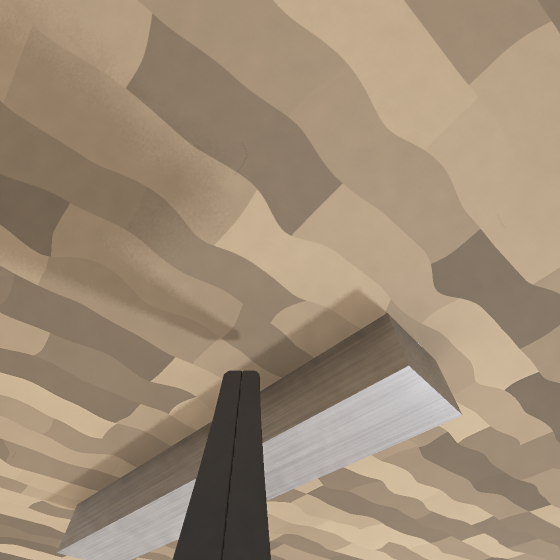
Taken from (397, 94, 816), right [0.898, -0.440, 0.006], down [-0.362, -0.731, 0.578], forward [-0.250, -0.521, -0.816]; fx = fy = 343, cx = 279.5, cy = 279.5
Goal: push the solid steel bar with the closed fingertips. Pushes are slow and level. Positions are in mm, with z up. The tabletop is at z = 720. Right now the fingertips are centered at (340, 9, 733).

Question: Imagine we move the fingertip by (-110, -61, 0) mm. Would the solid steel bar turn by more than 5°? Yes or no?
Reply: No

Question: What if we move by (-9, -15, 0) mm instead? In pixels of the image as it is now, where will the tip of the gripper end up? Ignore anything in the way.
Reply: (242, 402)

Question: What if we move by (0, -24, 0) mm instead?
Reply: (272, 409)

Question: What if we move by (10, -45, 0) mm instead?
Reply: (316, 429)

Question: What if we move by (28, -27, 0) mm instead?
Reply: (341, 393)

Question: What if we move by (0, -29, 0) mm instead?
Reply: (277, 416)

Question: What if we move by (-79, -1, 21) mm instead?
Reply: (54, 483)

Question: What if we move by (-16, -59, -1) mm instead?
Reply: (274, 456)
